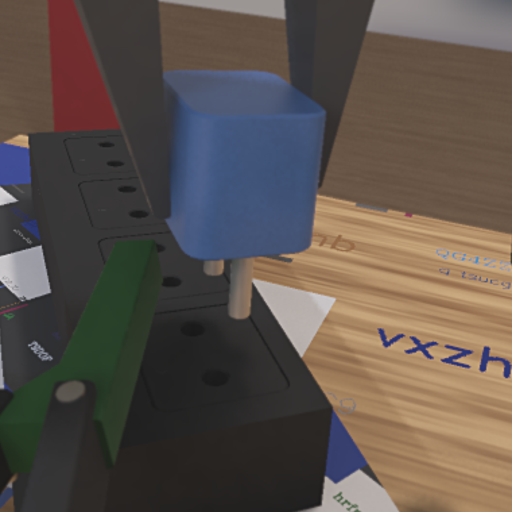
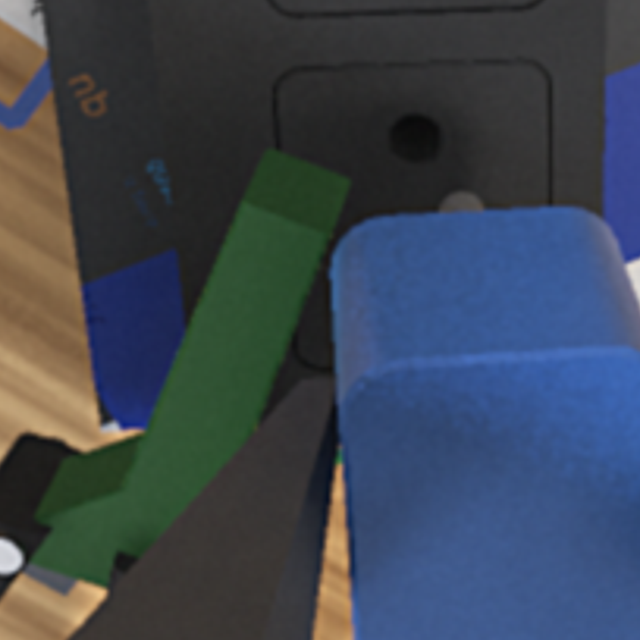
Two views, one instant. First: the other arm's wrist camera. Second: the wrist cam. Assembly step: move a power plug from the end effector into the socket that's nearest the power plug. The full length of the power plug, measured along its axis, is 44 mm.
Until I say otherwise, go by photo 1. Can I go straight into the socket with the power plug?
No. Shift the power plug 4.2 mm left. Then slide it straight in.
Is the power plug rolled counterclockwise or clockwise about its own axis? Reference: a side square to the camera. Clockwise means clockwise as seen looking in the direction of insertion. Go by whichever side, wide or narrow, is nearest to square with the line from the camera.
Counterclockwise
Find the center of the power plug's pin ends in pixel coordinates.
(225, 293)
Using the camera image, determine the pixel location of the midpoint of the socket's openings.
(203, 351)
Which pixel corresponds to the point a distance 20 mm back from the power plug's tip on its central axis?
(231, 206)
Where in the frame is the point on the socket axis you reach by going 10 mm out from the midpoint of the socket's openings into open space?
(204, 312)
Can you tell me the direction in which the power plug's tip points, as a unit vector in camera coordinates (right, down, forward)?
[-0.09, 0.92, 0.37]
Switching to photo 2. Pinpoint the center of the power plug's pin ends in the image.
(463, 295)
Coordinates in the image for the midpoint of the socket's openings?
(418, 221)
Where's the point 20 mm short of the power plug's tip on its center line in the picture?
(481, 392)
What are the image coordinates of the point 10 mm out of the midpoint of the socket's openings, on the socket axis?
(421, 262)
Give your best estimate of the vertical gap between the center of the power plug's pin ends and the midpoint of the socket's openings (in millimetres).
15.1
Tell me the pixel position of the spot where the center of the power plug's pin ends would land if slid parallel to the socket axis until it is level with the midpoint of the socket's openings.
(455, 230)
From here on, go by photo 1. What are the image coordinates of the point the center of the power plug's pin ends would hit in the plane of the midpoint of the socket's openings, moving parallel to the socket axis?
(222, 352)
